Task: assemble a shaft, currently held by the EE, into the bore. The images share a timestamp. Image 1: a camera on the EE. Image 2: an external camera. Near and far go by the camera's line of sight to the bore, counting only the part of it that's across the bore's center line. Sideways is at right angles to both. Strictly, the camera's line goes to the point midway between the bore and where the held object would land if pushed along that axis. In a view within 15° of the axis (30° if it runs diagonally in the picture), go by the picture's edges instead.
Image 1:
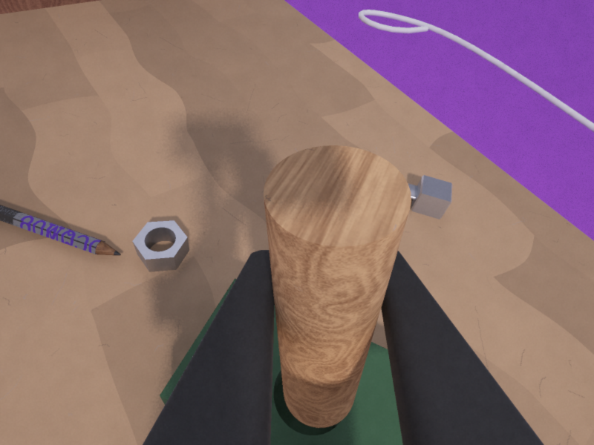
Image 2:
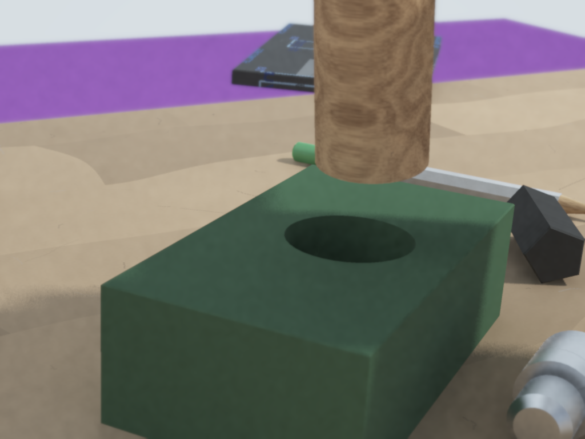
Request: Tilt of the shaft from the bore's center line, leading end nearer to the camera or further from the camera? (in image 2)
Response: further

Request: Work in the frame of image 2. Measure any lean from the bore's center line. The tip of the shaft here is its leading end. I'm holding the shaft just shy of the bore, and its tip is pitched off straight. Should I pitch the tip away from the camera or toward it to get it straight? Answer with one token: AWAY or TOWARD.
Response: TOWARD

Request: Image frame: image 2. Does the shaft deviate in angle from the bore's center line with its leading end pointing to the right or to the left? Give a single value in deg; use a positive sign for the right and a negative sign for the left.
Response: 4
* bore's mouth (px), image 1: [311, 393]
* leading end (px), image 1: [319, 388]
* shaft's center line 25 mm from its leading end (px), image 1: [321, 360]
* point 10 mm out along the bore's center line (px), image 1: [315, 386]
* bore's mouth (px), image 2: [349, 237]
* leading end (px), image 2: [371, 159]
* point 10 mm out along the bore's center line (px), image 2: [353, 197]
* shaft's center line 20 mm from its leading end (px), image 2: [372, 76]
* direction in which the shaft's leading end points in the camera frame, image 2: [0.02, 0.89, 0.46]
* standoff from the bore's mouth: 19.6 mm
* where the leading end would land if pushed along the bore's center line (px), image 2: [364, 239]
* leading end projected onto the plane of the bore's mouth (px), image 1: [311, 402]

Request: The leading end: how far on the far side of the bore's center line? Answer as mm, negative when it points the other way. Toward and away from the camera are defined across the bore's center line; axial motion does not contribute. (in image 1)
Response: -3.1
